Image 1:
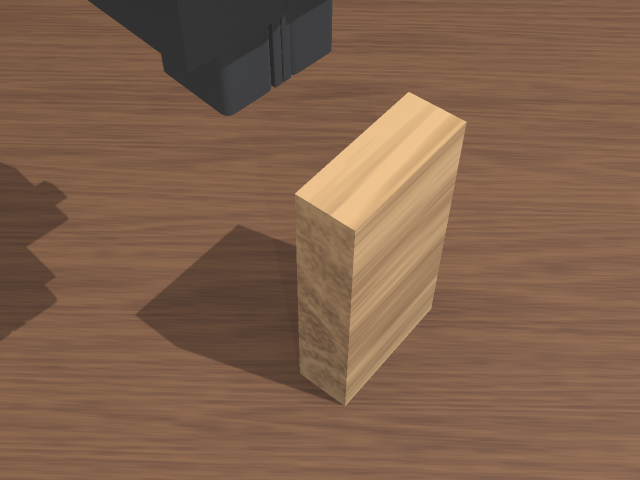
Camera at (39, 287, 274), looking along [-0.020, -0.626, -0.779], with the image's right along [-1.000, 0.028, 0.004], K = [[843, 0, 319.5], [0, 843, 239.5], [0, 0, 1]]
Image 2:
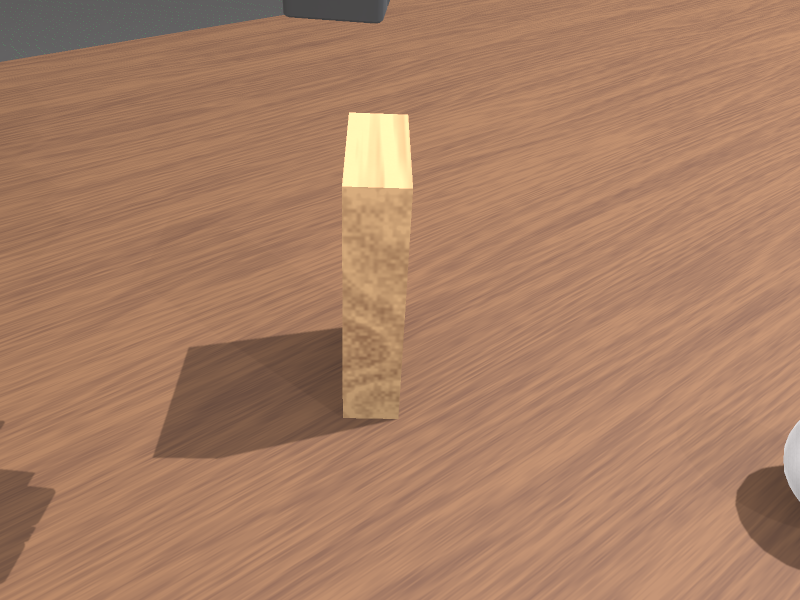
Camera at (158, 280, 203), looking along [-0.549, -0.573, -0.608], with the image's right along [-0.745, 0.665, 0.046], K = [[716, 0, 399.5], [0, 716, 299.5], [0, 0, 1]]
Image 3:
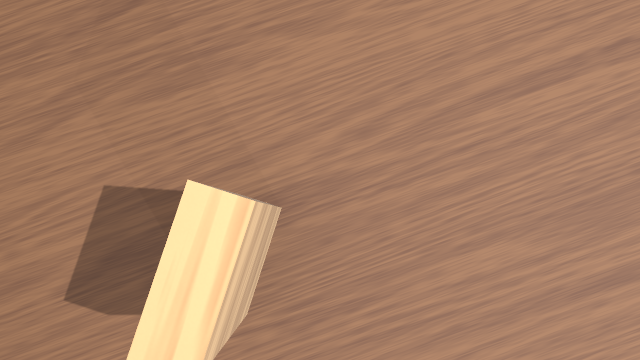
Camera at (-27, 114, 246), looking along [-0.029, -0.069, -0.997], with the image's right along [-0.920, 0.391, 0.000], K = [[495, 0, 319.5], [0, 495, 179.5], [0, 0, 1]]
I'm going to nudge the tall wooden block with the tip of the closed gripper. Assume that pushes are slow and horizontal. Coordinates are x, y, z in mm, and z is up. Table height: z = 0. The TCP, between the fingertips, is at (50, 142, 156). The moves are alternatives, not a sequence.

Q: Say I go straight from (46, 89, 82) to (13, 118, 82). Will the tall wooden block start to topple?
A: Yes

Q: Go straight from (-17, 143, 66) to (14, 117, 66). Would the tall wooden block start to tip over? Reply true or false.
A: true

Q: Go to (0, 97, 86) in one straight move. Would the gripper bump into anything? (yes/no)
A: yes

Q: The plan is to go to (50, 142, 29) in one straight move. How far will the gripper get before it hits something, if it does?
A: About 57 mm

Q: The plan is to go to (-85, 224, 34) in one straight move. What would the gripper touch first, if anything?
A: Nothing
